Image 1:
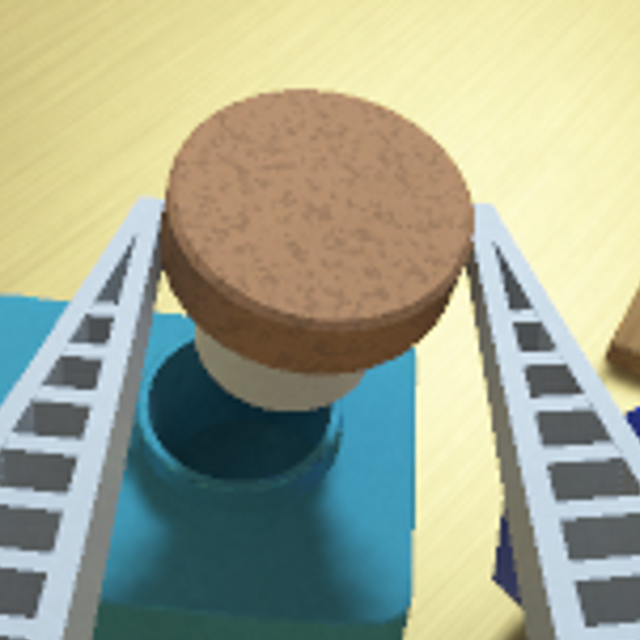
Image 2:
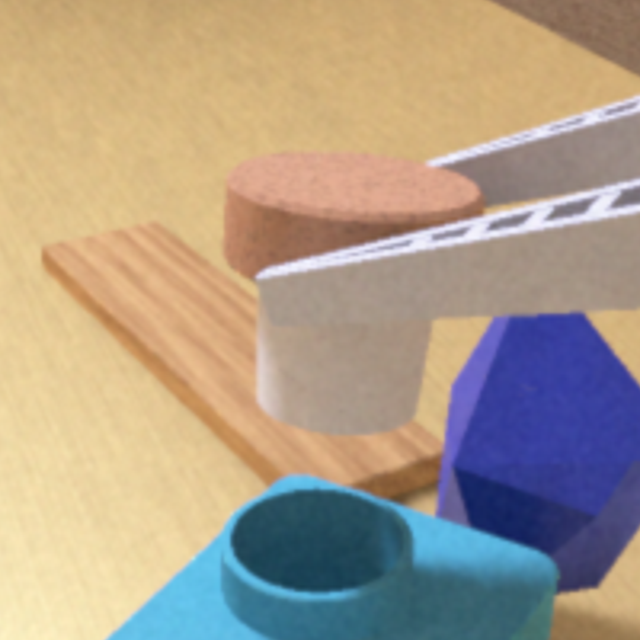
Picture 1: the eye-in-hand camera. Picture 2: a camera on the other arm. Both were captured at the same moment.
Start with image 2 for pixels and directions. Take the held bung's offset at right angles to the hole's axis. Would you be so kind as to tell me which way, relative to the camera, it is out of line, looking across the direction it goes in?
Away from the camera
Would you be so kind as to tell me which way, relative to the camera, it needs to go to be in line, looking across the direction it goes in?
Toward the camera
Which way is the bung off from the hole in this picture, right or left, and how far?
Right, 2.7 mm
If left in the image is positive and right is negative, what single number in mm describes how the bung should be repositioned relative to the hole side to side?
+2.7 mm
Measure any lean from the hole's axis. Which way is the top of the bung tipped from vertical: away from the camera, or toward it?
away
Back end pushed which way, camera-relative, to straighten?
Toward the camera.
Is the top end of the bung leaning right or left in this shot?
Right.
